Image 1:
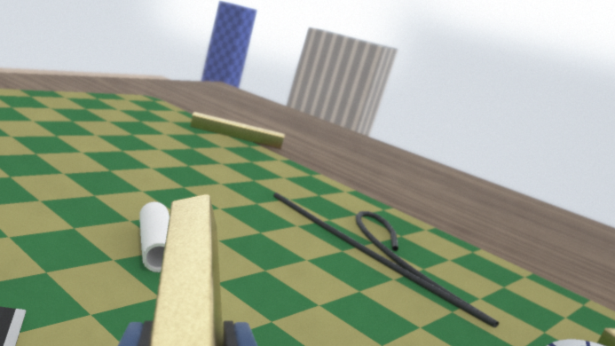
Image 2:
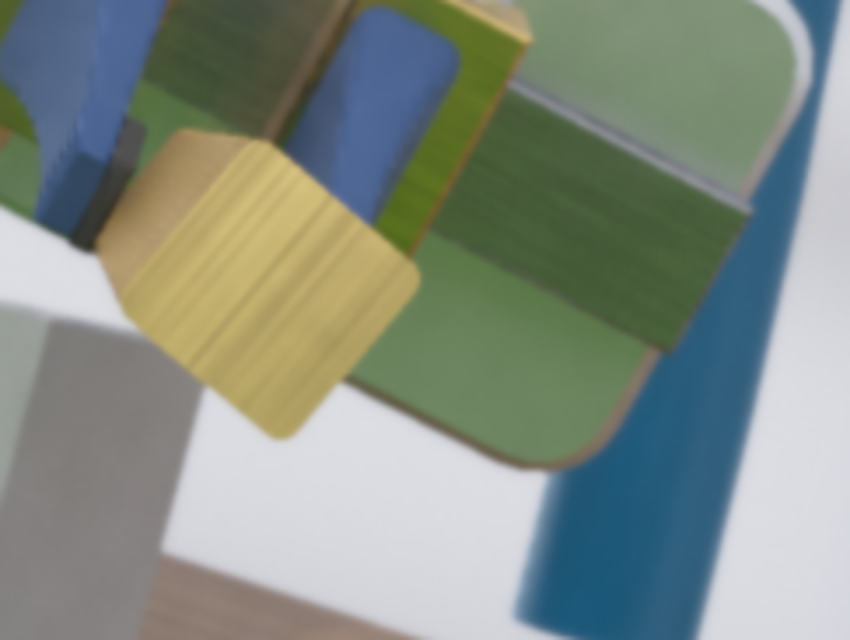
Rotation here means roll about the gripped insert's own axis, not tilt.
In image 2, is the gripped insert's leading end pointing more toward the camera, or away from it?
toward
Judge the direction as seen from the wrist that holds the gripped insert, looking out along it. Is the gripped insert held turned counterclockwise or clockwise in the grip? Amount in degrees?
counterclockwise, 12 degrees
